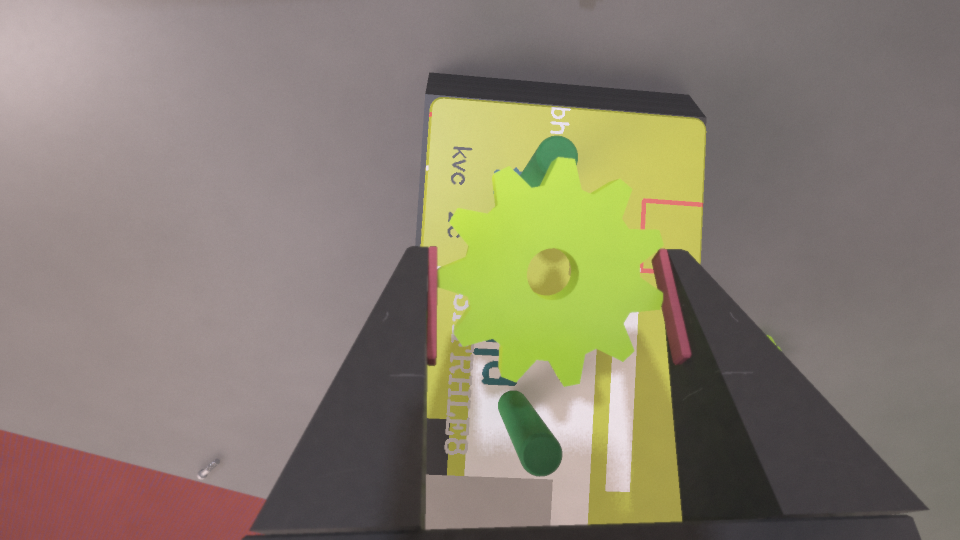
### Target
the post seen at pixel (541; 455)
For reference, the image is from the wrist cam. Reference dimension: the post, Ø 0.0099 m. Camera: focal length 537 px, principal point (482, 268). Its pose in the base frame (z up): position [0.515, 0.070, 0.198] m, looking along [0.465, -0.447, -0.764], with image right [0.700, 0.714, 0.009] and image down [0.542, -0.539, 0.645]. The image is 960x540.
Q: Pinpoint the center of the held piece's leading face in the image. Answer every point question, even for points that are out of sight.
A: (546, 271)
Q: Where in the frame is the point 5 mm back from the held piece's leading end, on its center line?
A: (550, 273)
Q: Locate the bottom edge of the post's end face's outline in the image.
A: (541, 474)
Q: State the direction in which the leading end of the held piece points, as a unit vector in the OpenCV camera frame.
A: [-0.05, -0.08, 1.00]
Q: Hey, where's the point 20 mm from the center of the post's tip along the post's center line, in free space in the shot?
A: (560, 488)
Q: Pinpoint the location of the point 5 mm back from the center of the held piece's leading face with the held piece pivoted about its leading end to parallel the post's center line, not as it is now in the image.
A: (551, 270)
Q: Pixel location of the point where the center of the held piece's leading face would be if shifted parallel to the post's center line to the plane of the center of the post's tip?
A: (543, 271)
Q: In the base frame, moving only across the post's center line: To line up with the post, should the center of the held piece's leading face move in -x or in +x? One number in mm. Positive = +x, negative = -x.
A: 21
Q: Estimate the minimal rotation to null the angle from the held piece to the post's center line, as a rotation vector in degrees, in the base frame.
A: [-5, -4, -1]
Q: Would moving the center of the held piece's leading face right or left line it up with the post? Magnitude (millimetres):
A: left, 1 mm
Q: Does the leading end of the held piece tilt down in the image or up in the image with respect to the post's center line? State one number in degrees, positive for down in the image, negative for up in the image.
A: -7
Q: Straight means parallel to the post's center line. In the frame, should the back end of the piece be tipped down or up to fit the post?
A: up
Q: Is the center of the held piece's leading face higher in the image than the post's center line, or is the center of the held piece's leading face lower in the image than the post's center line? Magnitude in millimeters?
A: higher, 42 mm
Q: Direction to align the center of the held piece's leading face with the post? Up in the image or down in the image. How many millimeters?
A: down, 42 mm
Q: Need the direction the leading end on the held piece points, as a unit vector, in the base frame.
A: [0.39, -0.44, -0.81]
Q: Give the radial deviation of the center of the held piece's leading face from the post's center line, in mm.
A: 42 mm
